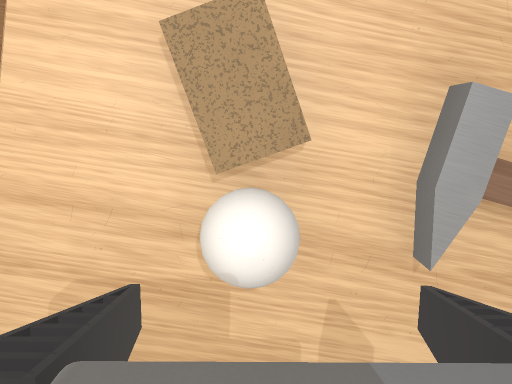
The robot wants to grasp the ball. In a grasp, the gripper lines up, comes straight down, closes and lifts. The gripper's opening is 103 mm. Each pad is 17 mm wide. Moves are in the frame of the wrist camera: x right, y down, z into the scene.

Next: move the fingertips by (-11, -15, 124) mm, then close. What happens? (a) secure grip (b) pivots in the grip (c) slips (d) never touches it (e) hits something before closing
a

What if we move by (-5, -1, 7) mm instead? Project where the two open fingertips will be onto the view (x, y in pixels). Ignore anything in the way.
(132, 298) and (399, 299)

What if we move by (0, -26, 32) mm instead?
(160, 227) and (391, 229)

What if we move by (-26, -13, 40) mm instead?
(108, 255) and (330, 256)

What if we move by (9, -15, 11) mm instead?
(170, 261) and (429, 263)

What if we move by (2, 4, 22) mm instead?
(158, 301) and (402, 302)

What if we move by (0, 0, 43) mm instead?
(165, 281) and (383, 282)

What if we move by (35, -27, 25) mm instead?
(238, 226) and (477, 227)
